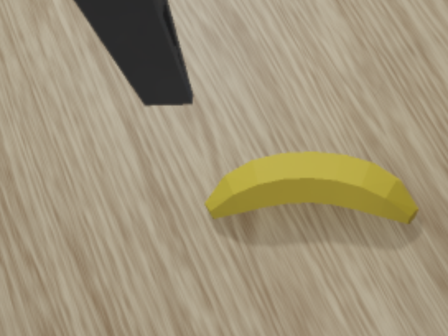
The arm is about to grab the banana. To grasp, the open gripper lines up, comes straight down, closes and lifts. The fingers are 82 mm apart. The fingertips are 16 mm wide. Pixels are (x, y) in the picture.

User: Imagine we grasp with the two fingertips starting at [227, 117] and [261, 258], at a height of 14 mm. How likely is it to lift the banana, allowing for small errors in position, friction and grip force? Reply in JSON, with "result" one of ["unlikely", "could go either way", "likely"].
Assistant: {"result": "could go either way"}
